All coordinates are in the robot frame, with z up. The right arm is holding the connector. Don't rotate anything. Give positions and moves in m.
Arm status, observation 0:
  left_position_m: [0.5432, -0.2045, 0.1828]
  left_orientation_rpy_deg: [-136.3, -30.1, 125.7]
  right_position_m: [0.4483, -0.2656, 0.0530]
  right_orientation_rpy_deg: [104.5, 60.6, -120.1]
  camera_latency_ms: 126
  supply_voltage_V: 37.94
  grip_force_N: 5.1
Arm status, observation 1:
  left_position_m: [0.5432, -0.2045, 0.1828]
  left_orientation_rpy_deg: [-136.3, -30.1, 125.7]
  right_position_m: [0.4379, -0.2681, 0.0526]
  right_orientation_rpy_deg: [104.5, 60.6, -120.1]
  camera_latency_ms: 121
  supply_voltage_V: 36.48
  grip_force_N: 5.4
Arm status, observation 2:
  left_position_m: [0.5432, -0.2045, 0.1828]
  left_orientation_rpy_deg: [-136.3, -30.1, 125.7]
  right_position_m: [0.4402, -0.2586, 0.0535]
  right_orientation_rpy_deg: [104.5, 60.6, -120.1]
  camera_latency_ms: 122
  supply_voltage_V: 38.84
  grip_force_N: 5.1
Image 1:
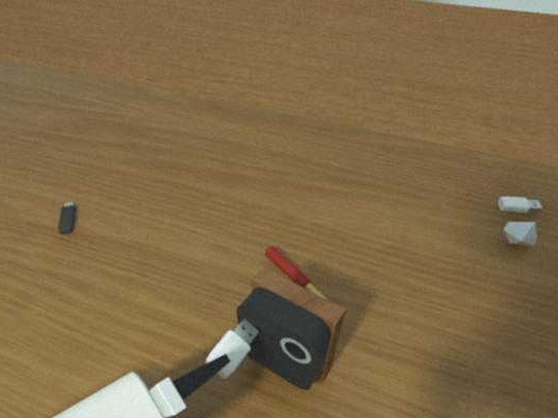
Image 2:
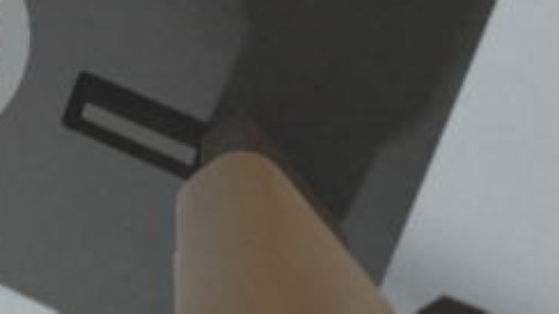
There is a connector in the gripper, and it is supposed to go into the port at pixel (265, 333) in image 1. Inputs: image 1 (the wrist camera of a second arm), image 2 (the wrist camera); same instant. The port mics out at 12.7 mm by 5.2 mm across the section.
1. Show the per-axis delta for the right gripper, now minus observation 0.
[-0.0081, 0.0070, 0.0005]
